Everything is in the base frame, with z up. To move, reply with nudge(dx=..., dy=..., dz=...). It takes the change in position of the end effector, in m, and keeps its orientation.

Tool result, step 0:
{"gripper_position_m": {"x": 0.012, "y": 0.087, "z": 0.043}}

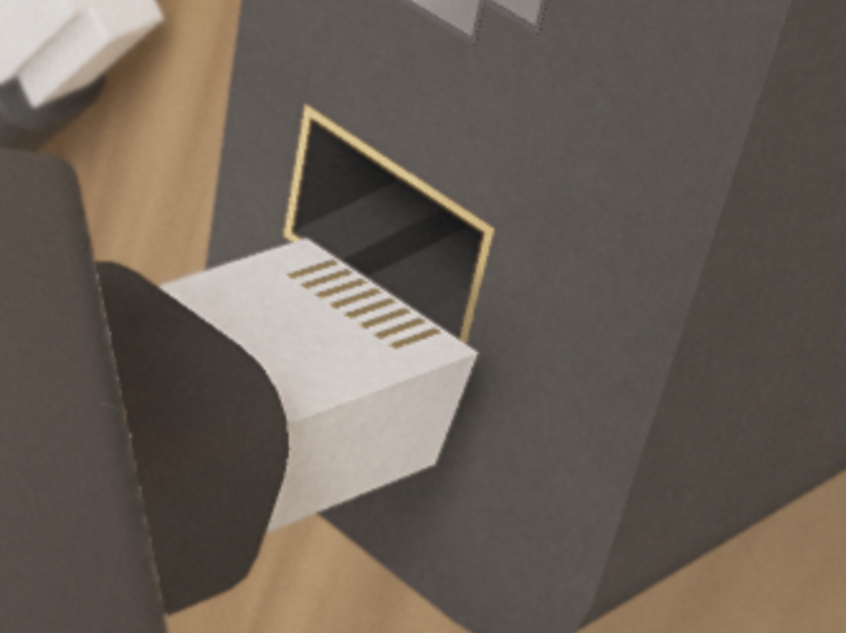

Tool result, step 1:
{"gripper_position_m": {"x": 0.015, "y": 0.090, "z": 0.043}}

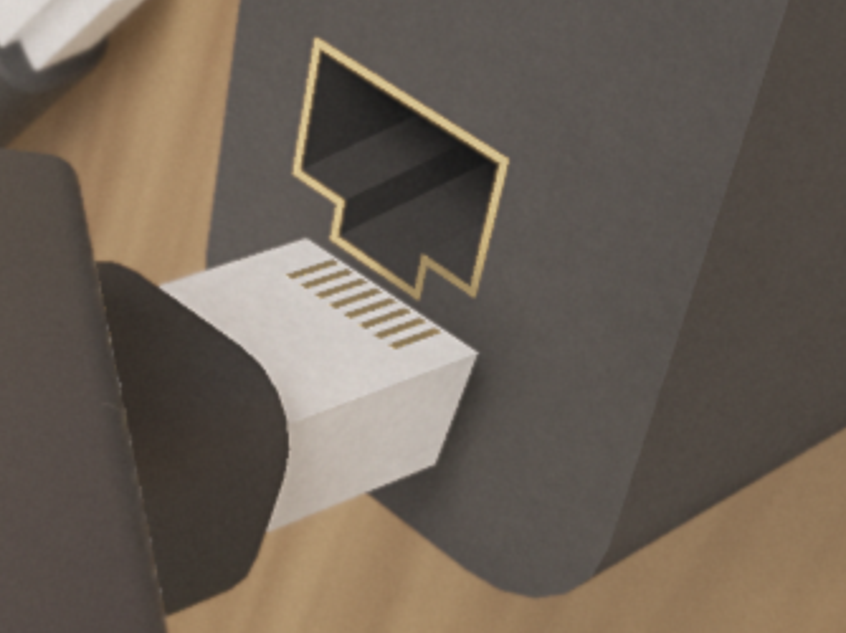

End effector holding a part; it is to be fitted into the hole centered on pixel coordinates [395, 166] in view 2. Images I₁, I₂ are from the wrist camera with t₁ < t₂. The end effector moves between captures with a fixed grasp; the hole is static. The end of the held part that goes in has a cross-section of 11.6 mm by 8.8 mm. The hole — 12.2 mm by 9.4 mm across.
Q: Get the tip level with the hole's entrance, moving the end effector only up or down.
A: nudge(dx=0.000, dy=0.000, dz=-0.003)
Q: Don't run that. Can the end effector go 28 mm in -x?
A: nudge(dx=-0.028, dy=0.000, dz=0.000)
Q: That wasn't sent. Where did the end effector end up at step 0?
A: {"x": 0.012, "y": 0.087, "z": 0.043}
